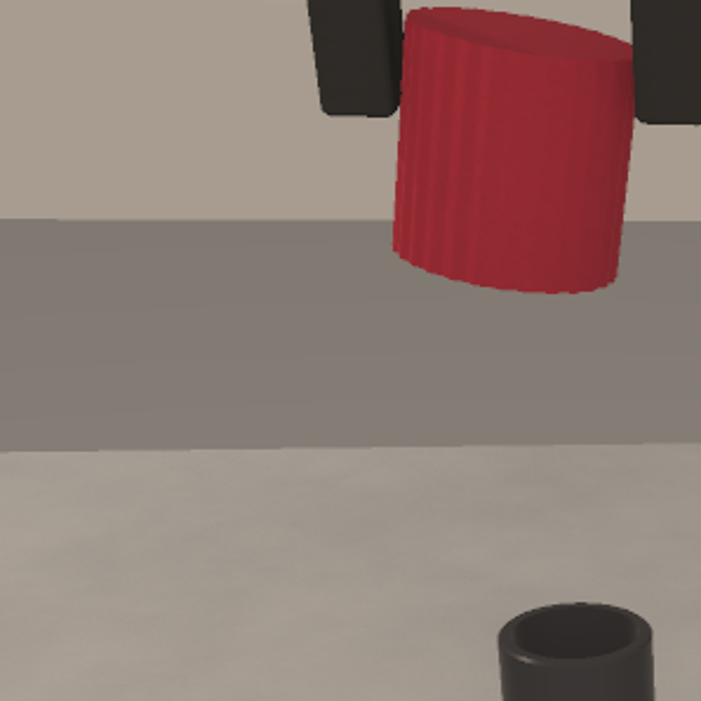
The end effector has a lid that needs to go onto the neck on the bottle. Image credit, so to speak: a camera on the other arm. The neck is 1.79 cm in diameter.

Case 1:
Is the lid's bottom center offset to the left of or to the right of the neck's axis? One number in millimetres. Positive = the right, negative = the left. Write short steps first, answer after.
Bottom at (506, 260), neck at (575, 632)
Gap along the axis ≈ 43.3 mm
Pushed straight on, it lands at (531, 632)
Its miss has a component of 43.5 px to the left
Scale that way ≈ 8.73 px/mm
Offset = 43.5 / 8.73 = 5.0 mm
Answer: -5.0

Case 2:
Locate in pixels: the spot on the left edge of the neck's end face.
(497, 635)

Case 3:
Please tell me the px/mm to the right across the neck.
8.7

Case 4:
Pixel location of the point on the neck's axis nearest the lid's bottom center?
(553, 261)

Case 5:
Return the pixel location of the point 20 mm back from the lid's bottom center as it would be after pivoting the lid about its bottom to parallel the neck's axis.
(492, 62)
